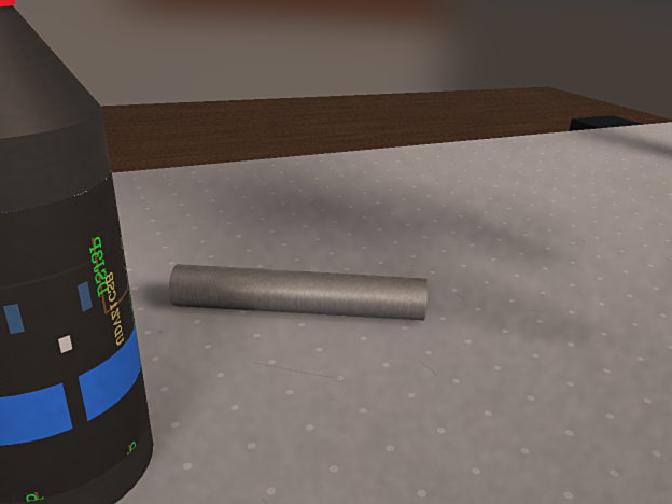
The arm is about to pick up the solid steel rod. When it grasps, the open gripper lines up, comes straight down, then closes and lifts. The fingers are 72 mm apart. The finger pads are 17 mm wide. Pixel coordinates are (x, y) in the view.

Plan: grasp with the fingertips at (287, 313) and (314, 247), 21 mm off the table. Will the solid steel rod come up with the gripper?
No.
